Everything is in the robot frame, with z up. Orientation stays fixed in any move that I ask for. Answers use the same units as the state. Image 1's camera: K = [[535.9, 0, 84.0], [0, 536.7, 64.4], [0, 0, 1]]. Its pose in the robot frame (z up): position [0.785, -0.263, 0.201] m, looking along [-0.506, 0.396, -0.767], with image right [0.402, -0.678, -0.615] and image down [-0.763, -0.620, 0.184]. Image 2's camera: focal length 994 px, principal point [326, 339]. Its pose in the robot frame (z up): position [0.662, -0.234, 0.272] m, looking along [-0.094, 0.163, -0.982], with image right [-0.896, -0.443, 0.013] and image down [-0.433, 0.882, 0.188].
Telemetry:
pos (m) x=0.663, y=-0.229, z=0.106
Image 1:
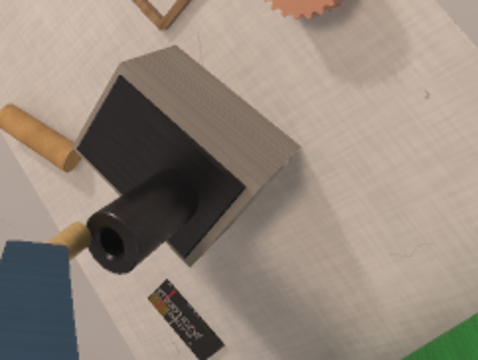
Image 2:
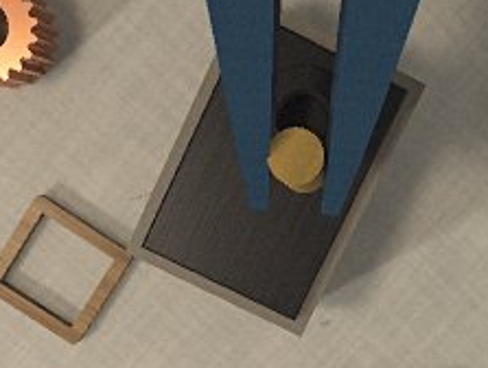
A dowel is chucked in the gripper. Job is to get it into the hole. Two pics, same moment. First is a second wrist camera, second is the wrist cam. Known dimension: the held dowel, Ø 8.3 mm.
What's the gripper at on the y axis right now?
-0.229
